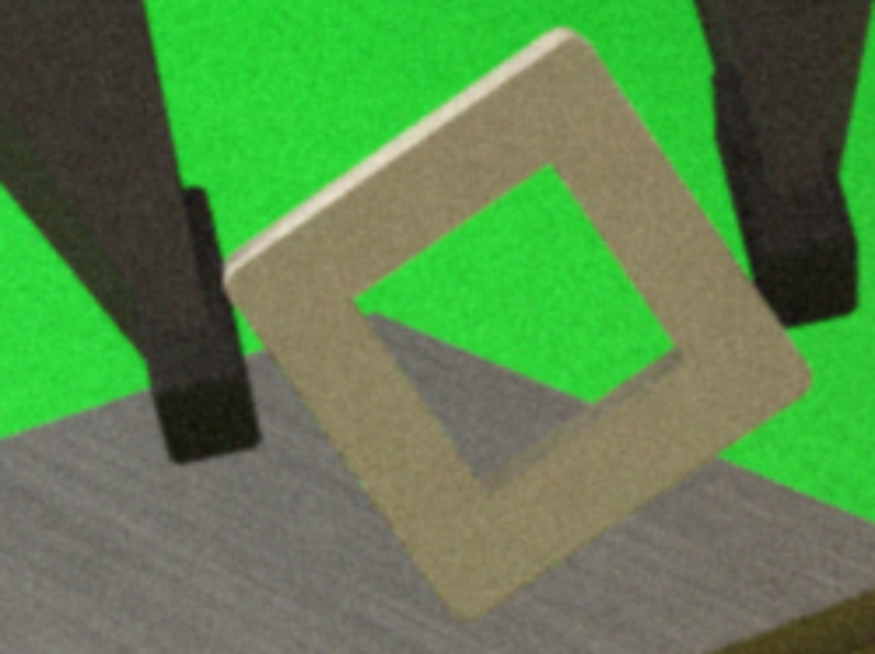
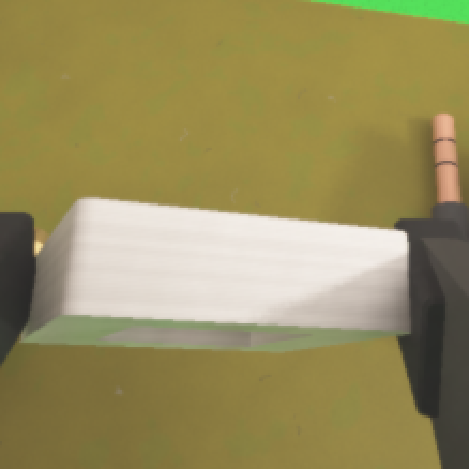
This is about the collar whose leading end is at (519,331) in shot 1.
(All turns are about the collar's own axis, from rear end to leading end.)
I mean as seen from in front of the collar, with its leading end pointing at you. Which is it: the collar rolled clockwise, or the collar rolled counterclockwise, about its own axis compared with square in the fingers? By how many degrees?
Counterclockwise, 22°
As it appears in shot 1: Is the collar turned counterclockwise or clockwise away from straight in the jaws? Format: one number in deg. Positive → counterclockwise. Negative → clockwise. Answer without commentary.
22
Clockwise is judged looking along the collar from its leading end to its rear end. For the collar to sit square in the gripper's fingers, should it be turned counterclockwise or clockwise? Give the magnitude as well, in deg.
Clockwise, 22°
